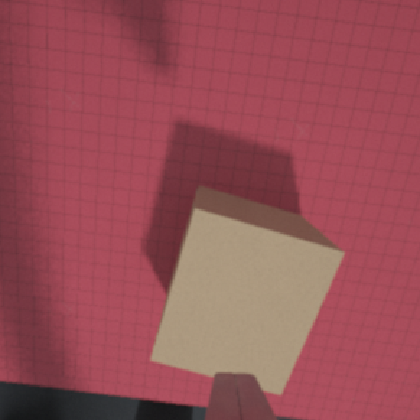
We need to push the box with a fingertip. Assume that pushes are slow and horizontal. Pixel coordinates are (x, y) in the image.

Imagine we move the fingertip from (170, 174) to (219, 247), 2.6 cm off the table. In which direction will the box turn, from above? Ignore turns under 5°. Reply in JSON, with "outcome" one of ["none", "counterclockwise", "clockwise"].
{"outcome": "clockwise"}
